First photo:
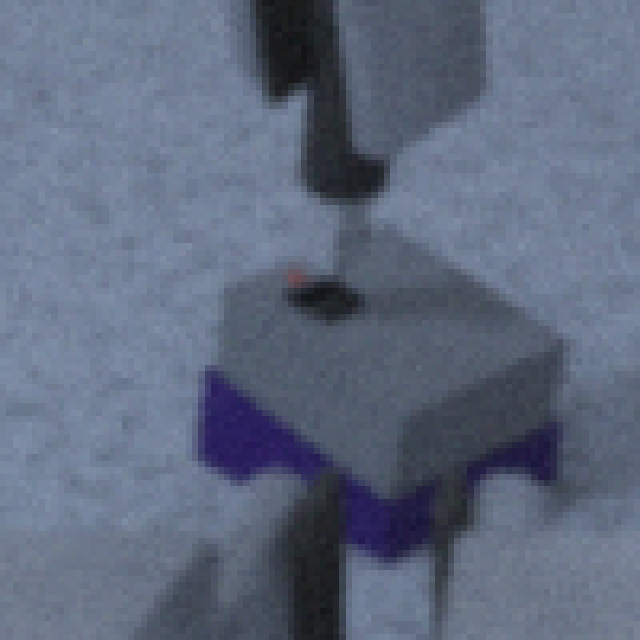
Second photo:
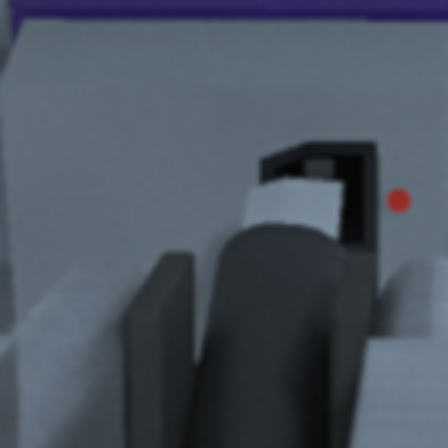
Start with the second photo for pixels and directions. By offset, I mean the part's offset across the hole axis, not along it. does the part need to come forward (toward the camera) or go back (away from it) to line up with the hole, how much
back, 1.7 mm
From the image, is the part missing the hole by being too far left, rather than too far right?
Yes
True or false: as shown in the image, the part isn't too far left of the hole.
False
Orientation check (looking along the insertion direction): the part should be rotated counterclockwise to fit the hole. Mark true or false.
True
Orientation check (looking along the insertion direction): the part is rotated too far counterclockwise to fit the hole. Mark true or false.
False
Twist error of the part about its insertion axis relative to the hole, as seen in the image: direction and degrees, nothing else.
clockwise 5°
